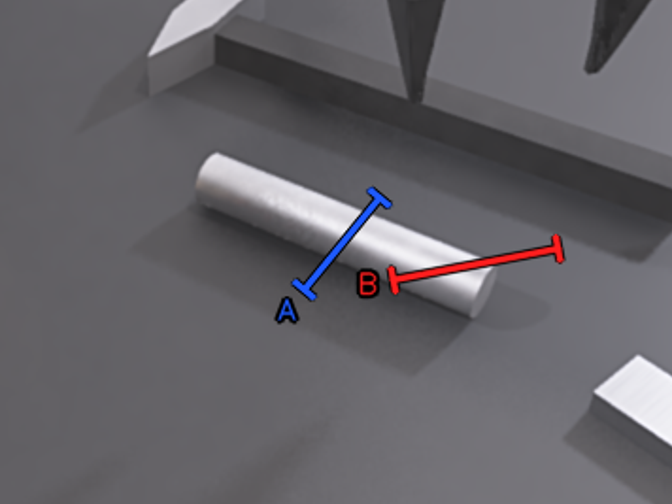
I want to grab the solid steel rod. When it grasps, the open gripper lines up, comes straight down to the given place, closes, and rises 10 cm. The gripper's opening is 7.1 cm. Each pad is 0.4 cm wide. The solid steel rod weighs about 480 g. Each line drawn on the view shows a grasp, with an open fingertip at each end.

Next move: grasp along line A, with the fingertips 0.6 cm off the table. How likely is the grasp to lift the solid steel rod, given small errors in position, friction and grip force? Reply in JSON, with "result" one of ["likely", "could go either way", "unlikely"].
{"result": "likely"}
